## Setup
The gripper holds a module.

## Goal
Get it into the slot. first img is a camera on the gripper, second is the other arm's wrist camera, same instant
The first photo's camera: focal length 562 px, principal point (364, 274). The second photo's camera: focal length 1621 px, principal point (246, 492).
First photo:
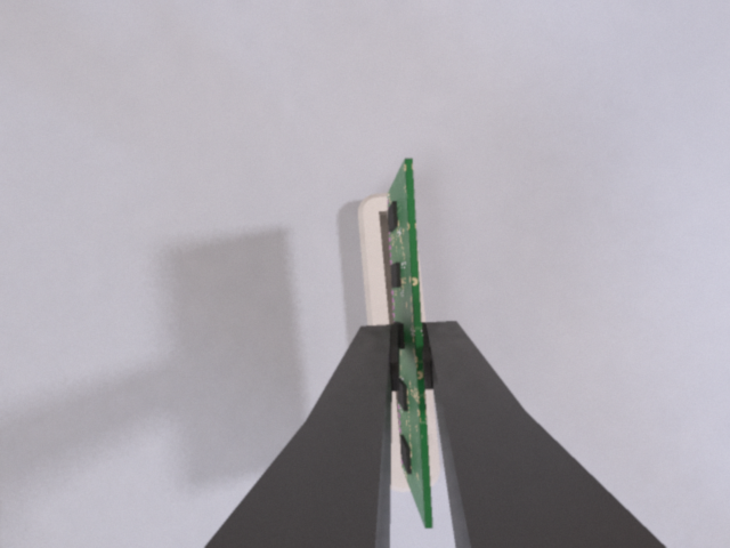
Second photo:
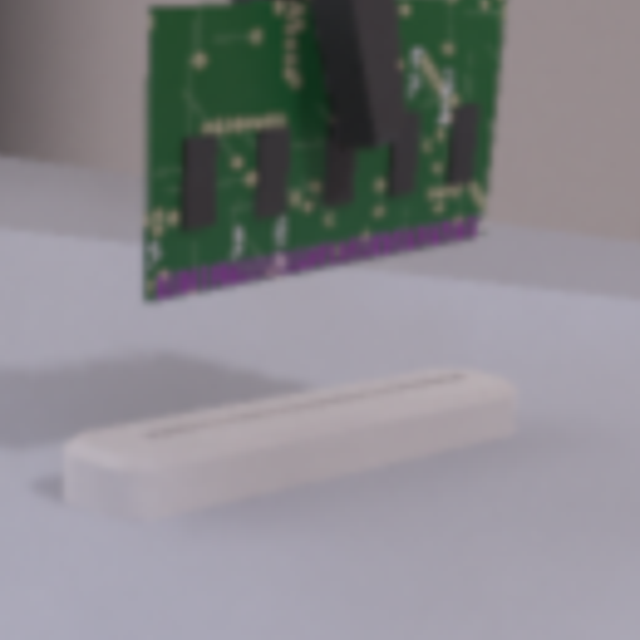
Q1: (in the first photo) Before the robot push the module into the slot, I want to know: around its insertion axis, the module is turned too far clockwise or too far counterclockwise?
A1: Too far clockwise
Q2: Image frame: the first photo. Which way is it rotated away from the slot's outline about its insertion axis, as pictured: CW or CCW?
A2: CW
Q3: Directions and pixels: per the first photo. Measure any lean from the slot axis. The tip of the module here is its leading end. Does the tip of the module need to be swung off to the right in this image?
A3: Yes.
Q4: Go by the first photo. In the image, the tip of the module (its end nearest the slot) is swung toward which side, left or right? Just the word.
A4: left
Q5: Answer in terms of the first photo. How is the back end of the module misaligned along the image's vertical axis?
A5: Tilted down
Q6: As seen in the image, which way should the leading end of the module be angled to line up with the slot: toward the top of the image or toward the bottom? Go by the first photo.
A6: bottom
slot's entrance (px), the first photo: (394, 329)
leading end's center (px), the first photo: (396, 329)
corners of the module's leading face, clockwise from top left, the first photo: (386, 199), (392, 199), (407, 460), (401, 461)
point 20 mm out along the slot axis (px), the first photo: (396, 328)
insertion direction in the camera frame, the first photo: [0.02, 0.11, 0.99]
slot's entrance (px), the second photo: (320, 402)
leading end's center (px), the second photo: (328, 267)
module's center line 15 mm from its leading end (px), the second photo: (334, 169)
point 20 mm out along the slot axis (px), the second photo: (329, 276)
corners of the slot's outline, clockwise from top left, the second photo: (140, 433), (456, 374), (469, 377), (153, 437)
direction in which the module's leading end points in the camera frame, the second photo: [-0.04, 0.92, 0.38]
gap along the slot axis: 21.5 mm
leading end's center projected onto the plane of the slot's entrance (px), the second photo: (319, 403)
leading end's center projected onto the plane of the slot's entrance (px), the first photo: (394, 330)
